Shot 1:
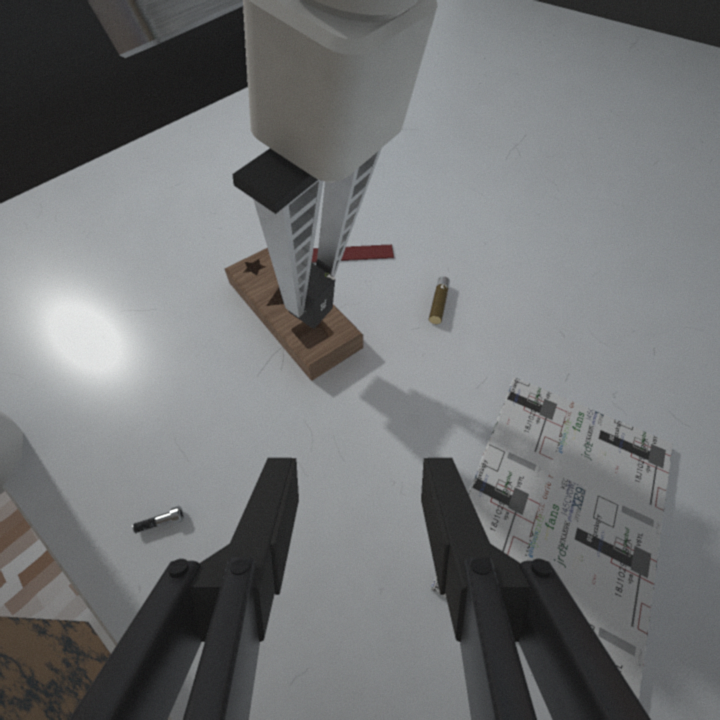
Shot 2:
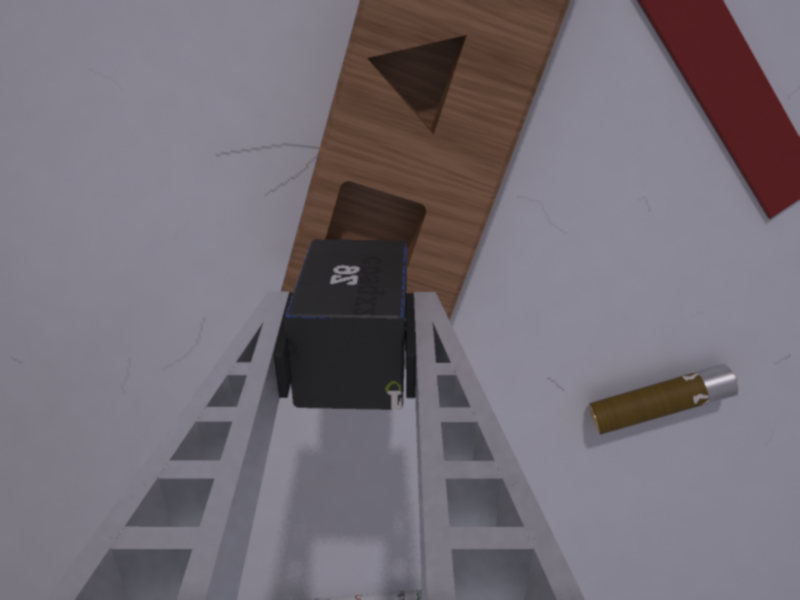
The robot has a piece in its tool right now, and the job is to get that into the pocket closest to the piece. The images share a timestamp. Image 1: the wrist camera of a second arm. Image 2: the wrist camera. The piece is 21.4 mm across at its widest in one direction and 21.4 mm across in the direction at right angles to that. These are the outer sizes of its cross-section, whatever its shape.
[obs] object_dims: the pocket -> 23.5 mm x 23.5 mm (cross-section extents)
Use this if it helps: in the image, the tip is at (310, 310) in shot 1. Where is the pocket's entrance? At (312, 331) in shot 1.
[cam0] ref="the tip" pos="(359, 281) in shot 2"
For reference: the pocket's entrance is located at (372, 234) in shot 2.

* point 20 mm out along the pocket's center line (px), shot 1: (309, 313)
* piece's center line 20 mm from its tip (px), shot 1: (311, 292)
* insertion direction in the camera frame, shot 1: [0.00, 0.55, 0.83]
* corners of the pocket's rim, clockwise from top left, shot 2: (342, 178), (428, 205), (401, 286), (318, 261)
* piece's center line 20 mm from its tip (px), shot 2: (351, 329)
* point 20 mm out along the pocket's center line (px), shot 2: (370, 256)
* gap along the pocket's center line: 28 mm
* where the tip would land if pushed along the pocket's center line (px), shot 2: (365, 247)
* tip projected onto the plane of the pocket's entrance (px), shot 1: (314, 335)
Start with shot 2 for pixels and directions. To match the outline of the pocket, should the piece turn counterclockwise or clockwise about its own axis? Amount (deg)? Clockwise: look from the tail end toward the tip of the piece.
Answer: 18 degrees clockwise
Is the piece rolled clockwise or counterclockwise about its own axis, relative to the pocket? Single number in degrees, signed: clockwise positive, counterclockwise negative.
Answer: -18
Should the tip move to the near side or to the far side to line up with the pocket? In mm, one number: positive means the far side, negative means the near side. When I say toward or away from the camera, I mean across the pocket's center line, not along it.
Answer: -4
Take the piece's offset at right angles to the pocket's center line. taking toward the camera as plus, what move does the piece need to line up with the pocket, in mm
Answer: +4 mm
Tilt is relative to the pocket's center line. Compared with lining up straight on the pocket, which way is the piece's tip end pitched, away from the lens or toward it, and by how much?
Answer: Toward the lens, 9°
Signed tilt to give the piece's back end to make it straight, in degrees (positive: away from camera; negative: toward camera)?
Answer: -9°
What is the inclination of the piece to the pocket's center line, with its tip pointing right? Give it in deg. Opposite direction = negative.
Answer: 1
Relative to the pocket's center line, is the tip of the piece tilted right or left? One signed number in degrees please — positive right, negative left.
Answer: 1
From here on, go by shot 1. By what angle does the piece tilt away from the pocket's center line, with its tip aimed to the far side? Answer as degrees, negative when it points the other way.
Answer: 8
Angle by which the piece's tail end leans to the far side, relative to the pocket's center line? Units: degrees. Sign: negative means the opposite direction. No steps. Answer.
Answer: -8
